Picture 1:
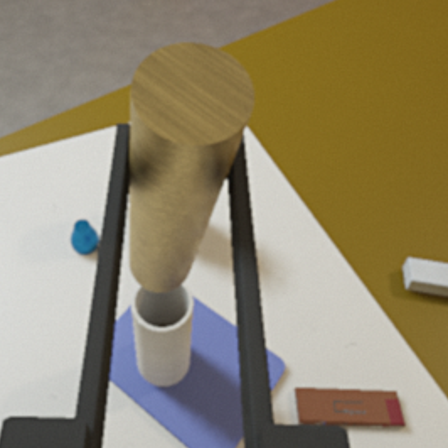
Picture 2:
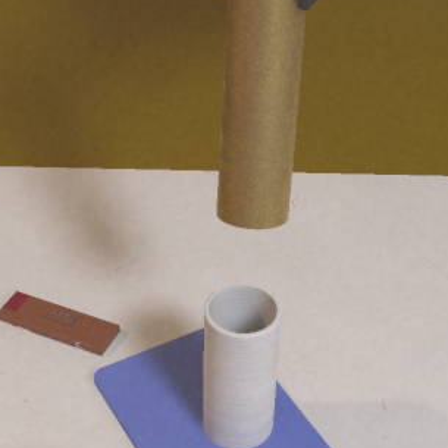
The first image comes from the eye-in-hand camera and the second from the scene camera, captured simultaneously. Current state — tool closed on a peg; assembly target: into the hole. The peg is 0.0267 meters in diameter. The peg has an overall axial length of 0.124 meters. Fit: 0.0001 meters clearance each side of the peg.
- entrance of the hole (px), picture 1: [162, 301]
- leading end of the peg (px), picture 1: [160, 260]
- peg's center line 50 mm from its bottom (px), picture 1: [168, 216]
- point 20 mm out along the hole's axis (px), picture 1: [161, 280]
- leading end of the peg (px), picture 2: [252, 214]
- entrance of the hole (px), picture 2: [243, 309]
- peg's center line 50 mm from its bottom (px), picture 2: [261, 83]
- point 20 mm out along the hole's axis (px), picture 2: [244, 271]
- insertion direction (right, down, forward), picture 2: [-0.07, 0.77, 0.63]
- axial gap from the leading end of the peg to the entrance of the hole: 44 mm
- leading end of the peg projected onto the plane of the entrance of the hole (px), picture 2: [248, 301]
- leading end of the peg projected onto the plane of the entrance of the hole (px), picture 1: [161, 310]
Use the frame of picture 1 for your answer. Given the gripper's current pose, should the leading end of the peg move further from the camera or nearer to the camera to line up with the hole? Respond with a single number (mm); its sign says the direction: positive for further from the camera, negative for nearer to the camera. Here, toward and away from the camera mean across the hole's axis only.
5
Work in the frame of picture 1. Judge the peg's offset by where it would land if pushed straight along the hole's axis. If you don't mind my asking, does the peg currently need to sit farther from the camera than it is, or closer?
farther
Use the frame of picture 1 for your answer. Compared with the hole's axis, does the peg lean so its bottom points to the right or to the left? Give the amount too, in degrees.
left, 4°
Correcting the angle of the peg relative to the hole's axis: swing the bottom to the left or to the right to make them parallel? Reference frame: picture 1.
right
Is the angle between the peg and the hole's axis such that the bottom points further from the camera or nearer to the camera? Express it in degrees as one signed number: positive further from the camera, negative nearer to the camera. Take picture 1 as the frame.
16
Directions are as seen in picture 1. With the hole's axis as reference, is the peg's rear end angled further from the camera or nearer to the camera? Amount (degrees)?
nearer, 16°
